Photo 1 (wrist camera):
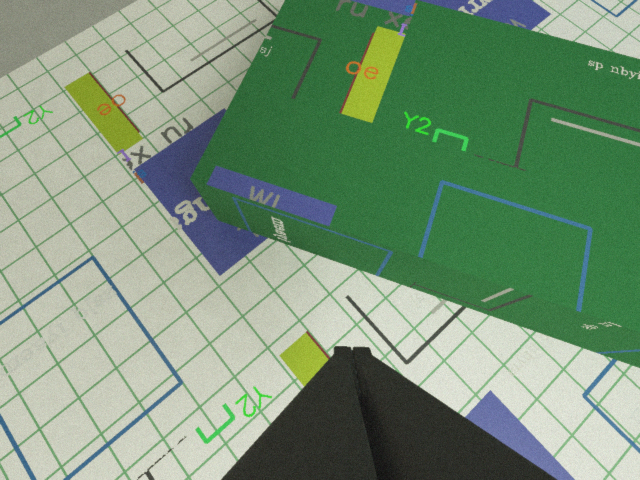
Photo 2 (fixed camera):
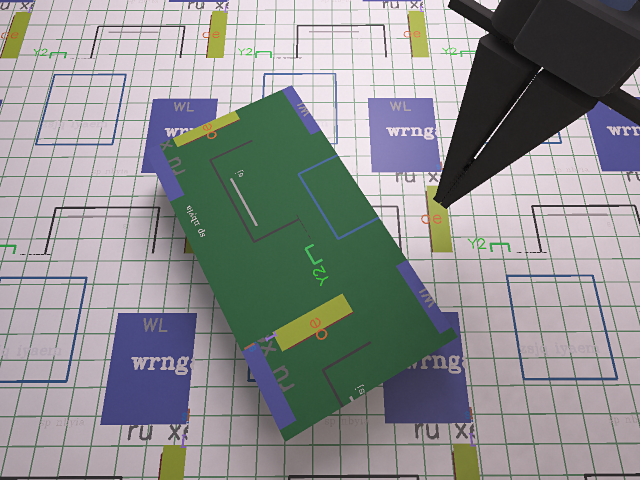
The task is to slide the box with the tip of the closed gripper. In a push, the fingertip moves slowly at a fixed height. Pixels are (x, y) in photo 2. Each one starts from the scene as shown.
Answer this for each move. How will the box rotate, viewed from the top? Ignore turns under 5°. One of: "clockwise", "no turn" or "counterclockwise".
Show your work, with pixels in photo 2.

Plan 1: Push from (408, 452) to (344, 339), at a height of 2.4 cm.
Center of mass: (290, 246)
The line of the push goes through the center of mass.
That leaves almost no lever to turn it.
Answer: no turn

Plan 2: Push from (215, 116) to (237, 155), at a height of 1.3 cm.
Center of mass: (290, 246)
The line of the push goes through the center of mass.
That leaves almost no lever to turn it.
Answer: no turn

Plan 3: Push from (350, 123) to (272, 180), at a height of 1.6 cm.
Center of mass: (290, 246)
Looking along the push, its line passes 5.2 cm right of the center of mass.
Pushing on the right turns it counterclockwise.
Answer: counterclockwise

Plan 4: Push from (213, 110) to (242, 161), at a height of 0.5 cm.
Center of mass: (290, 246)
Looking along the push, its line passes 0.2 cm left of the center of mass.
That leaves almost no lever to turn it.
Answer: no turn

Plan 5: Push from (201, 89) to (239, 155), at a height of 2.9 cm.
Center of mass: (290, 246)
Looking along the push, its line passes 0.1 cm right of the center of mass.
That leaves almost no lever to turn it.
Answer: no turn

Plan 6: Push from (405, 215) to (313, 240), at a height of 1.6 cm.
Center of mass: (290, 246)
Looking along the push, its line passes 0.2 cm right of the center of mass.
That leaves almost no lever to turn it.
Answer: no turn
